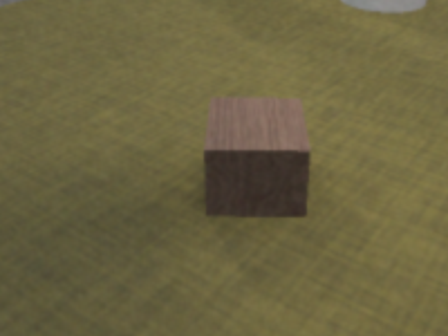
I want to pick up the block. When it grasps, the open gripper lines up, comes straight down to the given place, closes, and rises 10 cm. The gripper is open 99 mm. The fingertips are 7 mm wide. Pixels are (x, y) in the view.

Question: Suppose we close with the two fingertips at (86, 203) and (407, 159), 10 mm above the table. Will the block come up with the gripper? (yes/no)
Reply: yes
